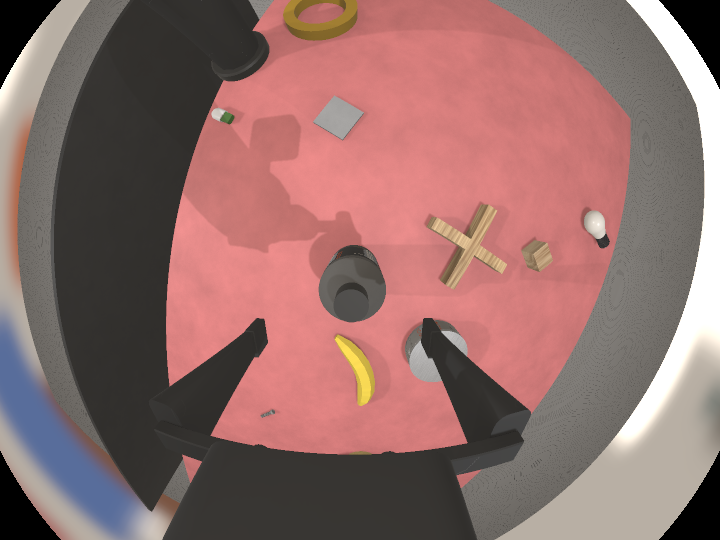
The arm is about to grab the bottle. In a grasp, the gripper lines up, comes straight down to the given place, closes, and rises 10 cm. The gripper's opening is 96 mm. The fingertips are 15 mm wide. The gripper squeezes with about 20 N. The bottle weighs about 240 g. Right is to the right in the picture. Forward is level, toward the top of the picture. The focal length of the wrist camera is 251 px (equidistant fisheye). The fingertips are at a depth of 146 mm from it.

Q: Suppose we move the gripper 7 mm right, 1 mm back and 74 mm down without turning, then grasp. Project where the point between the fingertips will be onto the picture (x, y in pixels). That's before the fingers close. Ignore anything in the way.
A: [355, 295]

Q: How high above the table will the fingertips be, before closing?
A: 109 mm

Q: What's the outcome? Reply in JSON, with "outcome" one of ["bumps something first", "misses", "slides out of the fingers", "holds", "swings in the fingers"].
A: {"outcome": "holds"}

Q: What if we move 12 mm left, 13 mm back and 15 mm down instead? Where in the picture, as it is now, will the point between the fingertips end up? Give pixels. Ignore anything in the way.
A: [326, 339]

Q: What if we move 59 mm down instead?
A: [346, 299]

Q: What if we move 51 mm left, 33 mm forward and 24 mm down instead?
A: [268, 270]

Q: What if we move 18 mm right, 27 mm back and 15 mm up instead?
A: [373, 383]

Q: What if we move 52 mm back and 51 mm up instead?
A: [341, 456]

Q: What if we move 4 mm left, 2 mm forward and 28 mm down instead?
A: [338, 311]

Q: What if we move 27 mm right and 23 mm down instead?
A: [383, 317]

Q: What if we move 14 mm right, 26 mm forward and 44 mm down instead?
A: [365, 273]
